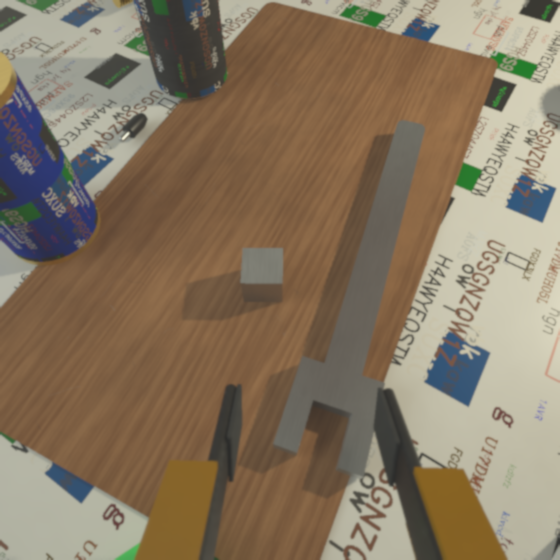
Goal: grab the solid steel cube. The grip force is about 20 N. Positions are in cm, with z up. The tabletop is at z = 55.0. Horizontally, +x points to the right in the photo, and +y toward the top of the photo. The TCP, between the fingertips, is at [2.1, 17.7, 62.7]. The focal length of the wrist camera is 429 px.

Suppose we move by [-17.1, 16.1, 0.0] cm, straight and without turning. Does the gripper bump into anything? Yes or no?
Yes

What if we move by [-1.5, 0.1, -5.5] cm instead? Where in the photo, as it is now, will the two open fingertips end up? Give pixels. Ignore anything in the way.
[222, 427] and [327, 430]

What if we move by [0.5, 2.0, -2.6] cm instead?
[259, 375] and [371, 378]

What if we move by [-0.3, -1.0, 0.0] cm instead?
[234, 429] and [371, 432]

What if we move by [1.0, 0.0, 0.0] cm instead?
[265, 404] and [398, 407]
